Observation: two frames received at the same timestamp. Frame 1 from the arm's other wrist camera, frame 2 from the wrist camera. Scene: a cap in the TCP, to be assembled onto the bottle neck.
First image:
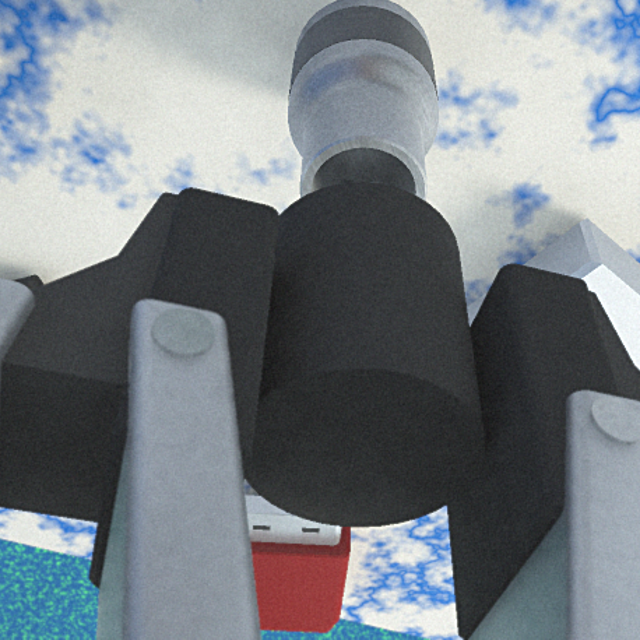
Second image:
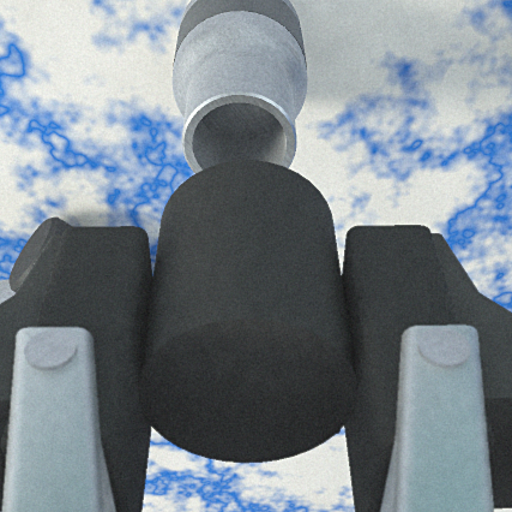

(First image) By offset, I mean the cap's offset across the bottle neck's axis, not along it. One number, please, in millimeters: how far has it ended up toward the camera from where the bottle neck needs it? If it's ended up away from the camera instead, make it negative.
+2.5 mm
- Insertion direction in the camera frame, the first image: [-0.01, -0.66, 0.75]
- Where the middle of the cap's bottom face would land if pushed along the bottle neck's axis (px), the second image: (246, 159)
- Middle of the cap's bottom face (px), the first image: (360, 263)
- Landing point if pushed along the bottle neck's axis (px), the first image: (360, 176)
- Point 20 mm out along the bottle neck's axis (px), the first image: (364, 295)
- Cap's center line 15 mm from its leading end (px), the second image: (247, 315)
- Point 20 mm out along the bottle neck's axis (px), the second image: (238, 231)
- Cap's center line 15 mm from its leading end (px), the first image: (360, 359)
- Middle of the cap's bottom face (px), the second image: (247, 233)
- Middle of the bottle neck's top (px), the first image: (363, 192)
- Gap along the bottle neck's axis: 17.3 mm
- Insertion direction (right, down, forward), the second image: [-0.01, -0.66, 0.75]
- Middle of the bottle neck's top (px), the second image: (239, 145)
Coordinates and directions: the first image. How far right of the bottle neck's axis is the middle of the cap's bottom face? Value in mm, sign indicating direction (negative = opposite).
-0.4
